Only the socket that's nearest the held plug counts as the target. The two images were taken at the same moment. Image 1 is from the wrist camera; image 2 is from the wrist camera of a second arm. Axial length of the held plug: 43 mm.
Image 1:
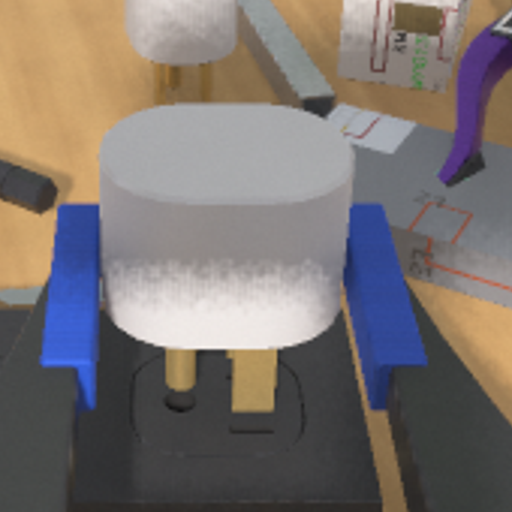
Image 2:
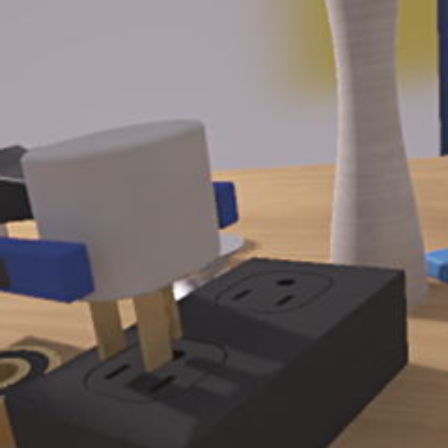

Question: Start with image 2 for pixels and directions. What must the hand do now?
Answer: It's lined up and straight, so guide it straight in.

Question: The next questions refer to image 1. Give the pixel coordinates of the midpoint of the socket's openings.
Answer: (216, 401)

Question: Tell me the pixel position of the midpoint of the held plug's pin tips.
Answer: (217, 382)

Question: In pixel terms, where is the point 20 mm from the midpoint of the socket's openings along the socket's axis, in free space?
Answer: (220, 302)

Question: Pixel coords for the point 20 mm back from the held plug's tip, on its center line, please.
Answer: (221, 281)

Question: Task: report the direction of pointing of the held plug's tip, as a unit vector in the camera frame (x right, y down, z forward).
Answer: [0.00, 0.84, 0.55]

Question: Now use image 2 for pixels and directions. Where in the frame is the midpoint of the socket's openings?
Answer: (155, 366)

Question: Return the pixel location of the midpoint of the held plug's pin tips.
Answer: (152, 349)

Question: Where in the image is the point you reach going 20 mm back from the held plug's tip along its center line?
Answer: (136, 257)

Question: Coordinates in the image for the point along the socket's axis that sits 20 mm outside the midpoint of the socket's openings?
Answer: (139, 276)

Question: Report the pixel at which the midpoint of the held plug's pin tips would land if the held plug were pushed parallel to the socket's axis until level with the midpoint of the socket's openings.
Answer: (155, 366)

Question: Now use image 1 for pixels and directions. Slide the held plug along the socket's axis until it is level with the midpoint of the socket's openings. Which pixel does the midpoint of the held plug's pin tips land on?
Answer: (216, 401)
